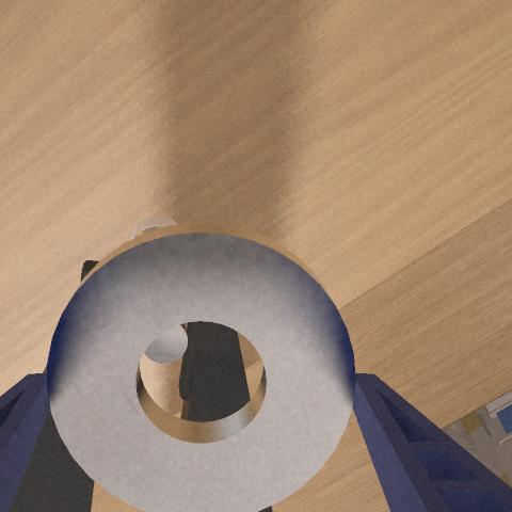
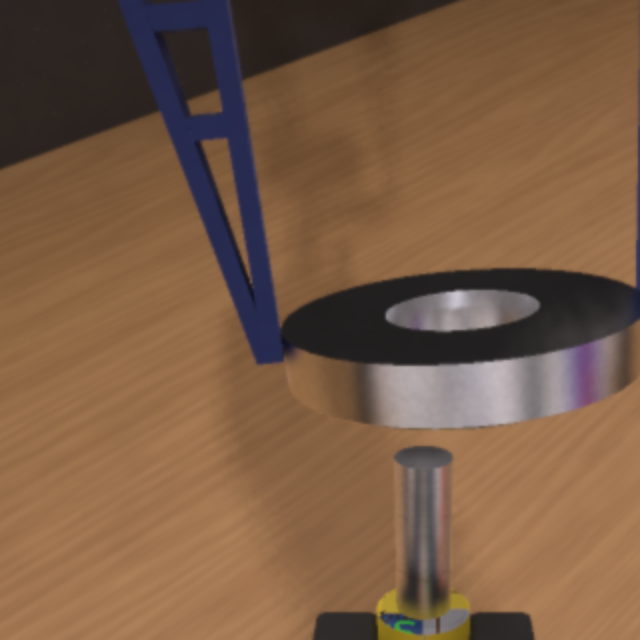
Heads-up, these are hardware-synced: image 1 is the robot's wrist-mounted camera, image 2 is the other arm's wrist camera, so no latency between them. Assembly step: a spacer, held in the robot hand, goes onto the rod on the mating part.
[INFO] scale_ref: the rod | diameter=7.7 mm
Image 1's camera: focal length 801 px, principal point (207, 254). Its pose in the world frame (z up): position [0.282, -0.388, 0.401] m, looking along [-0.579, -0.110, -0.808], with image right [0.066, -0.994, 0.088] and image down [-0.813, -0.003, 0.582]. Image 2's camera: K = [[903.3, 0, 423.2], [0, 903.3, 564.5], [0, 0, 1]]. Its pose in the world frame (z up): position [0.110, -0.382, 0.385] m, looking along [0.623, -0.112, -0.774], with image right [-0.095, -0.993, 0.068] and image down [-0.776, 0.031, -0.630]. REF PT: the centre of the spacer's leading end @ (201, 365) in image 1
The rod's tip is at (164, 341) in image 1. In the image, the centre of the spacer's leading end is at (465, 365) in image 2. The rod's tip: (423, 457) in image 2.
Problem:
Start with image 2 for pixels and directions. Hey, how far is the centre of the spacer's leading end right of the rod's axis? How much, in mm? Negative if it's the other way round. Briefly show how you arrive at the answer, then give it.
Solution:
Leading end at (465, 365), rod at (423, 457)
Gap along the axis ≈ 11.8 mm
Pushed straight on, it lands at (463, 453)
Its miss has a component of 39.4 px right
Scale that way ≈ 7.66 px/mm
Offset = 39.4 / 7.66 = 5.1 mm
Final answer: 5.1
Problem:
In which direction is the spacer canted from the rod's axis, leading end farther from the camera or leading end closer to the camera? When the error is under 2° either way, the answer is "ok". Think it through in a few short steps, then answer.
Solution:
If it were straight, the spacer would be seen about 72° from end-on
It's seen about 73° from end-on
Its back end leans 73 - 72 = 1° farther from the camera, so its leading end points closer to the camera
Final answer: ok
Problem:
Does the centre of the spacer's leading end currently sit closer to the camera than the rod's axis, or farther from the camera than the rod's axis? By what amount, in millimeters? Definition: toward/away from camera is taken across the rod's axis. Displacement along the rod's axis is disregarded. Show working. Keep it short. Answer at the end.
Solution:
Image 2: leading end at (465, 365), rod at (423, 457)
Image 1: leading end at (201, 365), rod at (164, 341)
Let g be the gap along the axis, d the offset away from image 2's camera, and s the offset to the right in image 2
s ≈ 5.1 mm
In image 2 it looks 11.4 mm out along the axis: 0.92 g + 0.4 d - 0.01 s = 11.4
In image 1 it looks 3.9 mm out along the axis: 0.36 g - 0.91 d + 0.2 s = 3.9
Solving: g = 11.8 mm, d = 1.5 mm
Final answer: 1.5 mm farther
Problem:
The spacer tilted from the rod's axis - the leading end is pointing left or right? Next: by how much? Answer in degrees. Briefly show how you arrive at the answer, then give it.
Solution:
Leading end at (465, 365)
10 mm back along its center line: (460, 283)
If it were straight, that would be at (467, 283)
The difference has a component of 6.6 px left
At about 8.4 px/mm, that's 6.6 / 8.4 = 0.8 mm
Its back end leans asin(0.8 / 10) = 5° that way, so its leading end points right
Final answer: 5° right
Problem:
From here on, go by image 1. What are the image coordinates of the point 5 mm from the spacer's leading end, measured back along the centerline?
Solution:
(201, 378)
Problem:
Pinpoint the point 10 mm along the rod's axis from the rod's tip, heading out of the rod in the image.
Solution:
(165, 365)
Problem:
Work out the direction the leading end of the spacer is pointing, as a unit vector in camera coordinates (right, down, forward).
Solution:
[0.00, -0.24, 0.97]
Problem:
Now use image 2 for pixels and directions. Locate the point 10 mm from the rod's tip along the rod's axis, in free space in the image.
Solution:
(423, 382)
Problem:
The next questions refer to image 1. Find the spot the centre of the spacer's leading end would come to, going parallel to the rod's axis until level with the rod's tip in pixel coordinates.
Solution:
(196, 337)
